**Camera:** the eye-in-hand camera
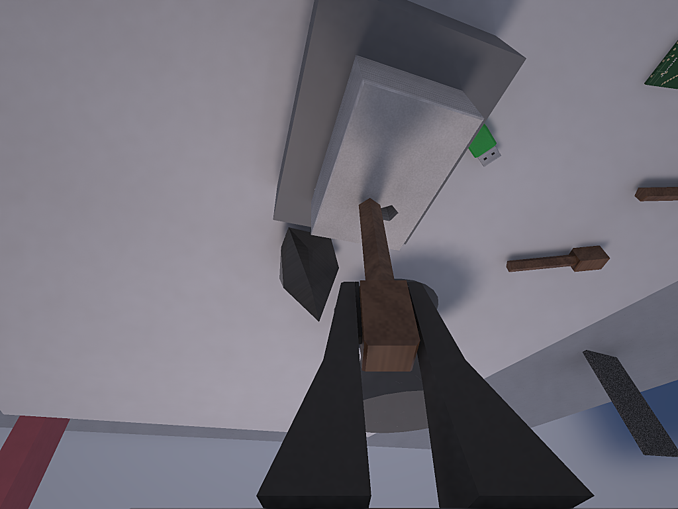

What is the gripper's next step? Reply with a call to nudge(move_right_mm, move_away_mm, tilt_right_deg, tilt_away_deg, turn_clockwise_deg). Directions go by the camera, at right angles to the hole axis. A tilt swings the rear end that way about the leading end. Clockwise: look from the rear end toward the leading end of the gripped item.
nudge(8.2, 8.7, 1, 8, 17)
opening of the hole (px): (387, 213)
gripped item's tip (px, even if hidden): (369, 207)
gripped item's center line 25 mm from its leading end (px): (373, 237)
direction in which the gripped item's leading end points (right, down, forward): [0.00, -0.64, 0.77]
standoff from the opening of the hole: 2.3 mm
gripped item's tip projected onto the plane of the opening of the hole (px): (368, 204)
